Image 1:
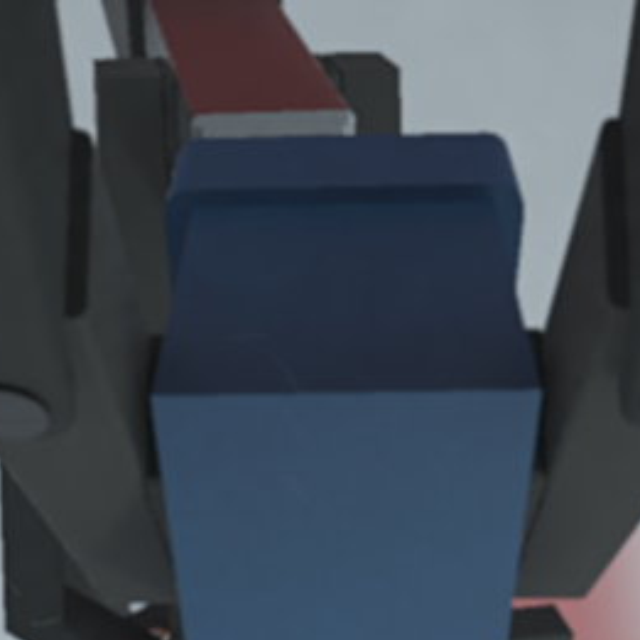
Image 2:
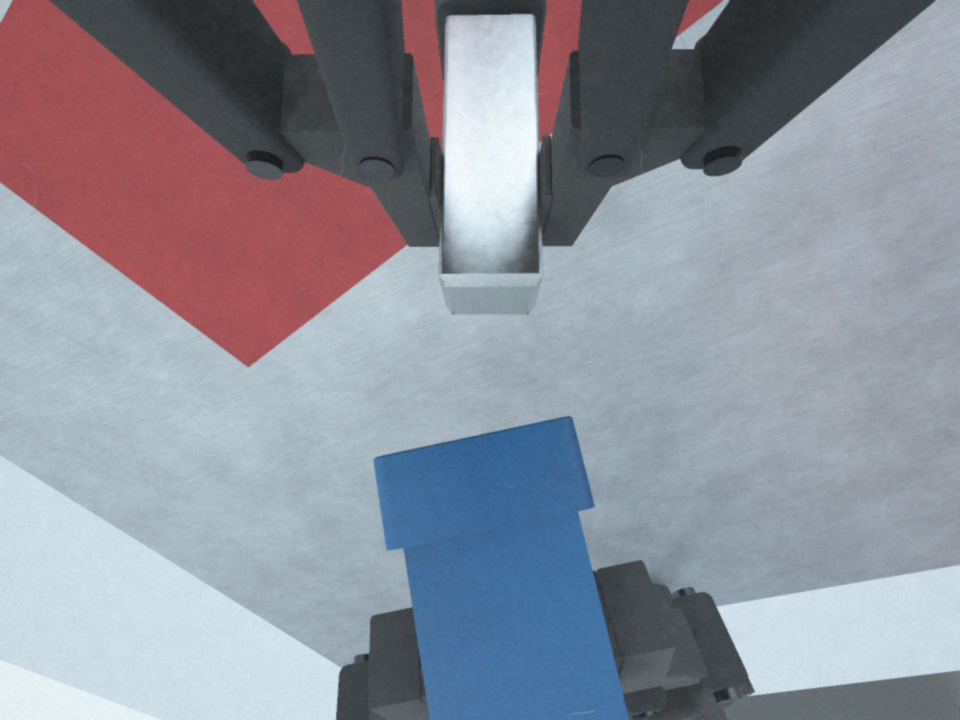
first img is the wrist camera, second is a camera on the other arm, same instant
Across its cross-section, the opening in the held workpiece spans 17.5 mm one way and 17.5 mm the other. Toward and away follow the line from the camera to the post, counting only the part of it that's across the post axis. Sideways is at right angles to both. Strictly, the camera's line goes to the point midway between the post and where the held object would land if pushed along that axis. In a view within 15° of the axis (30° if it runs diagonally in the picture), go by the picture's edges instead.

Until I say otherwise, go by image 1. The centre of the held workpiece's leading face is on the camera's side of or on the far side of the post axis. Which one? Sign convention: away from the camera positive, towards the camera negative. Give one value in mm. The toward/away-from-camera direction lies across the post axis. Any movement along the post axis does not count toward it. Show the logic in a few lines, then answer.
Image 1: leading end at (343, 309), post at (276, 210)
Image 2: leading end at (478, 441), post at (490, 301)
Let g be the gap along the axis, d the offset away from image 1's camera, and s the offset to the right in image 1
s ≈ 1.8 mm
In image 1 it looks 9.9 mm out along the axis: 0.36 g + 0.93 d - 0.02 s = 9.9
In image 2 it looks 23.2 mm out along the axis: 0.94 g - 0.31 d + 0.16 s = 23.2
Solving: g = 24.7 mm, d = 1.1 mm
Answer: +1.1
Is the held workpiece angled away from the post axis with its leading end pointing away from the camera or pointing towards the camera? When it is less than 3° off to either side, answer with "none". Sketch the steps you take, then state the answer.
Leading end at (343, 309)
30 mm back along its center line: (344, 477)
If it were straight, that would be at (423, 474)
The difference has a component of 31.5 px towards the camera
At about 11.2 px/mm, that's 31.5 / 11.2 = 2.8 mm
Its tail end leans asin(2.8 / 30) = 5° that way, so its leading end points away from the camera
Answer: Away
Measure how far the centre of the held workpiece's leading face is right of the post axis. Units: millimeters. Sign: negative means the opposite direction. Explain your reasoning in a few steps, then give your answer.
Leading end at (343, 309), post at (276, 210)
Gap along the axis ≈ 24.8 mm
Pushed straight on, it lands at (295, 210)
Its miss has a component of 16.8 px right
Scale that way ≈ 9.52 px/mm
Offset = 16.8 / 9.52 = 1.8 mm
Answer: +1.8
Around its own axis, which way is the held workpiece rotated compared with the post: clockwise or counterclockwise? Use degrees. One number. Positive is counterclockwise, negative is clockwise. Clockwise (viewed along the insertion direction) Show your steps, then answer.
Across its leading end, its midline runs from (192, 311) to (495, 306)
Matched to the post, that would run from (191, 304) to (494, 313)
So it's rolled about 3° counterclockwise
Answer: +3
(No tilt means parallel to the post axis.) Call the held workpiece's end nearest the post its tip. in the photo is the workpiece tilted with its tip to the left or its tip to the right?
right
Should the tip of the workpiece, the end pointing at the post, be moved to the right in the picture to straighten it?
No
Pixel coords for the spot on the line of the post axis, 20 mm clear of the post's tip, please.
(312, 287)
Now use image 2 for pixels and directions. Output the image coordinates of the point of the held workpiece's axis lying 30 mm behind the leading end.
(517, 637)
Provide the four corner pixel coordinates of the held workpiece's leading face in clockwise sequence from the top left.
(368, 457), (574, 414), (554, 429), (412, 459)
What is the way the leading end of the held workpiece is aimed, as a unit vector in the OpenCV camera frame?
[-0.20, -0.95, 0.23]
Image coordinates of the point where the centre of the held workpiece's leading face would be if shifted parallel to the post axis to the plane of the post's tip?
(479, 301)
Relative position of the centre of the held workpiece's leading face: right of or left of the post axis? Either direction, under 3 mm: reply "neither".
neither
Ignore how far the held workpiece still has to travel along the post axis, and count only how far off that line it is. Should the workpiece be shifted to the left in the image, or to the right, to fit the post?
It should be shifted to the right.
